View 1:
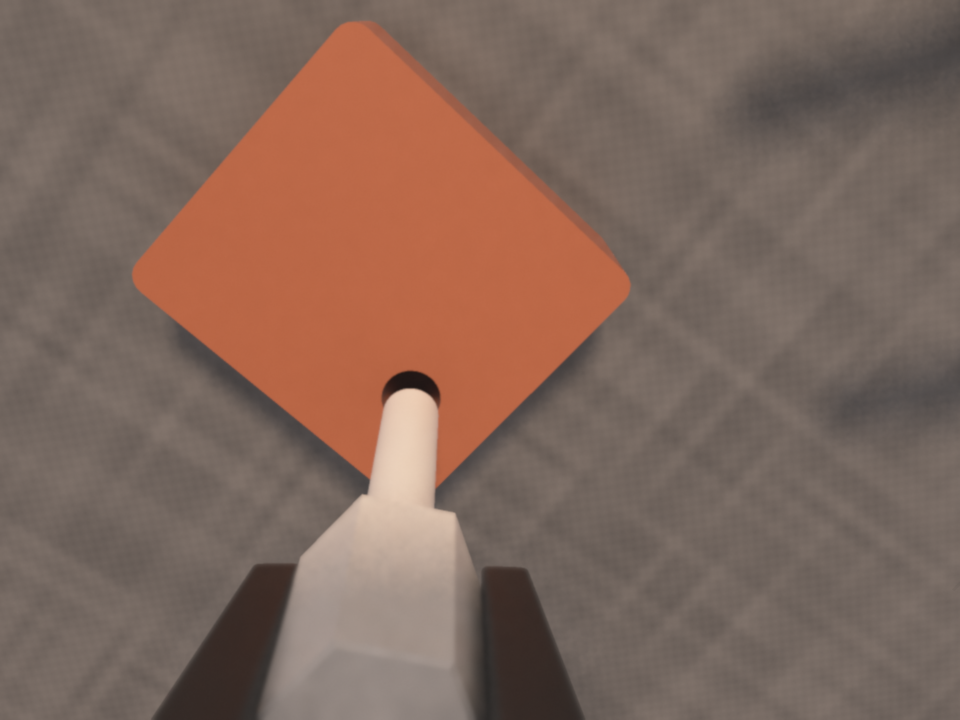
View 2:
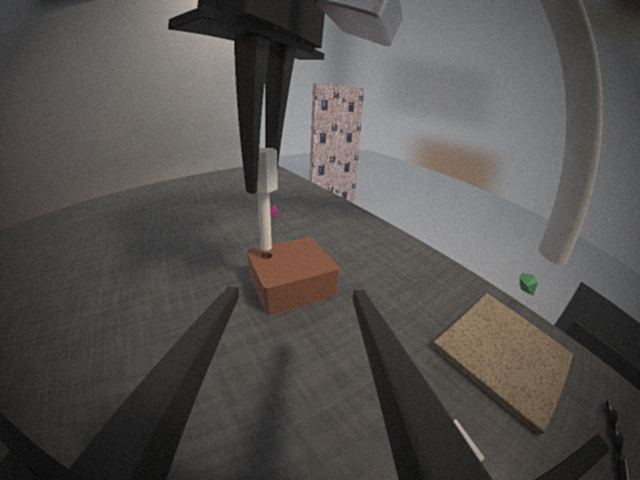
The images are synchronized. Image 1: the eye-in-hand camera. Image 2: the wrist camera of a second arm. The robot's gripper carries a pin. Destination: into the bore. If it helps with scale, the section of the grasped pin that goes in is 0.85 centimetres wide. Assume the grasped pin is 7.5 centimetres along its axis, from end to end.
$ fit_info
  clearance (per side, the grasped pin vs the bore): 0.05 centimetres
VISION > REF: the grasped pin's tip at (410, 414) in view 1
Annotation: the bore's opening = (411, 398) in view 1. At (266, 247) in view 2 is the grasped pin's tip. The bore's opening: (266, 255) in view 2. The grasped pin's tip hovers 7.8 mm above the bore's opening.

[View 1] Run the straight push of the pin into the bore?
Yes. It's lined up and straight, so push it straight in.
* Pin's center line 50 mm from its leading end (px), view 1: (391, 585)
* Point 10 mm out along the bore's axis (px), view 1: (408, 421)
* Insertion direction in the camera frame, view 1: [-0.03, -0.32, 0.95]
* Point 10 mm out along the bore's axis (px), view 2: (266, 244)
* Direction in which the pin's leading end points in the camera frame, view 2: [-0.04, 0.87, 0.49]
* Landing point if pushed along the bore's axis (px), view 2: (266, 256)
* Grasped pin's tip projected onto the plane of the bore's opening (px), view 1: (412, 396)
